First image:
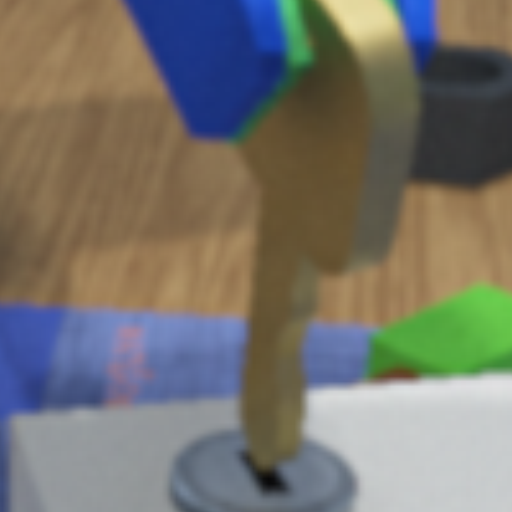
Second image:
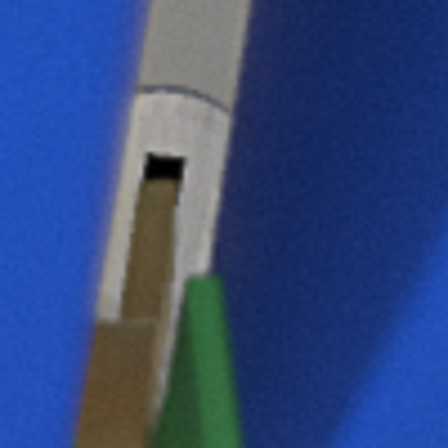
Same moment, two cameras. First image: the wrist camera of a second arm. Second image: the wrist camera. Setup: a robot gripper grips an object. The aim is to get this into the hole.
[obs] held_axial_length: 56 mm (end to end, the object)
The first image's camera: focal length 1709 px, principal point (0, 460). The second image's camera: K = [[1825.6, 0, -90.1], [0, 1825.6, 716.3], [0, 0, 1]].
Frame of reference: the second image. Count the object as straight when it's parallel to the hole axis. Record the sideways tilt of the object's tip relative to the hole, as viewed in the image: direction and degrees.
Right, 9°
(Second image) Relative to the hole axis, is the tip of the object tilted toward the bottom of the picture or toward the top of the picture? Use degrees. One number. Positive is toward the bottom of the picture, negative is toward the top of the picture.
-20
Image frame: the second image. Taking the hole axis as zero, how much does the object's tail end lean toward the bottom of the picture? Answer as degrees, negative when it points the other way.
20
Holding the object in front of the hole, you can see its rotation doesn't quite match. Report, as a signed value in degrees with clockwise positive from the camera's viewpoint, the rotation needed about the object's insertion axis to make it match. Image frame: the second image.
+9 degrees
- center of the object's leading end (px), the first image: (265, 456)
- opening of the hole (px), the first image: (264, 471)
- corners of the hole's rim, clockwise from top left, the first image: (236, 451), (265, 448), (293, 493), (262, 496)
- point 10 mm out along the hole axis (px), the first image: (272, 381)
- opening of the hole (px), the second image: (156, 213)
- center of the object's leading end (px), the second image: (159, 216)
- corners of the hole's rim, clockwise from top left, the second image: (146, 152), (186, 157), (166, 272), (127, 267)
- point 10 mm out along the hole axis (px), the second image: (172, 227)
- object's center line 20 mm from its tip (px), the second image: (141, 347)
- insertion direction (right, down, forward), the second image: [0.01, -0.36, 0.93]
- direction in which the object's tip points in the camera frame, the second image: [0.16, -0.65, 0.74]
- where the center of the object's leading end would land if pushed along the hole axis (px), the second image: (156, 213)
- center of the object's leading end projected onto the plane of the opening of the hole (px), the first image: (264, 472)
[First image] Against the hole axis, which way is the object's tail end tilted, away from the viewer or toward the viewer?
toward
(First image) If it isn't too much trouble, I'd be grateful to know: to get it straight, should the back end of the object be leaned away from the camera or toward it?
Away
